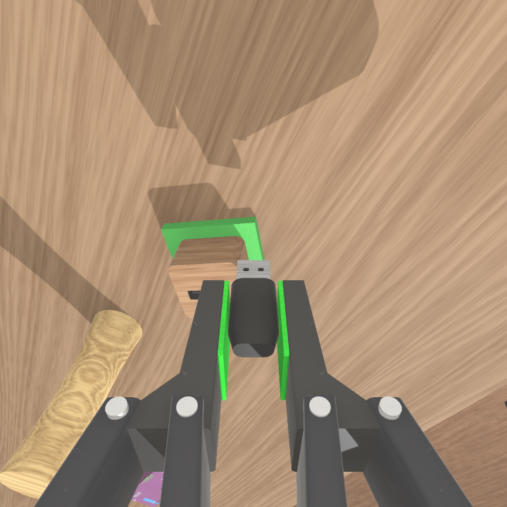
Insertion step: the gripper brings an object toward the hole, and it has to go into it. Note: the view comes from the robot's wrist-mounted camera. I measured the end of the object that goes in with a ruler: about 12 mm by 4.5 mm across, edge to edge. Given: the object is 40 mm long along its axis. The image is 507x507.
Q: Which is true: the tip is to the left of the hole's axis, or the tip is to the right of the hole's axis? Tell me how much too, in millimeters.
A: Right, 16.4 mm
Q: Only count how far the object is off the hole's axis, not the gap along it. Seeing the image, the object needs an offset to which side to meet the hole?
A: The left
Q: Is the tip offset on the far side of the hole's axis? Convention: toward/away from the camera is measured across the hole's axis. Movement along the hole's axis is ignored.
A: No
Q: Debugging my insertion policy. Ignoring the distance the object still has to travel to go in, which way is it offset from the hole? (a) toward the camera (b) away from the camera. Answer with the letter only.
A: a
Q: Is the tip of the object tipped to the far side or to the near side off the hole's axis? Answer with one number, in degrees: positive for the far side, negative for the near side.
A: 4
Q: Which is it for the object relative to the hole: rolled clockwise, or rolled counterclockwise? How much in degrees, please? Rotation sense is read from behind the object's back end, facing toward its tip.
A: Clockwise, 10 degrees
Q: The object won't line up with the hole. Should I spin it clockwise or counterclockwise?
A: Spin it 10° counterclockwise.
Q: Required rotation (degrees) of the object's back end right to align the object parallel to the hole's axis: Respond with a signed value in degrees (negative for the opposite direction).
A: -7
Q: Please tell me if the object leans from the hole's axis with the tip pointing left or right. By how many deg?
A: Left, 7 degrees
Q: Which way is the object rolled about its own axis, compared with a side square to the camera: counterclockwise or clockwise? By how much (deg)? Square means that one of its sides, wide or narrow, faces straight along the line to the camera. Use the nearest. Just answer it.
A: 0 degrees
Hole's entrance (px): (202, 294)
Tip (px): (253, 264)
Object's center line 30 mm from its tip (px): (253, 324)
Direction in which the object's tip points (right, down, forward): [0.00, -0.60, 0.80]
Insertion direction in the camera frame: [0.13, -0.62, 0.78]
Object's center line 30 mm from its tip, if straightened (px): (241, 326)
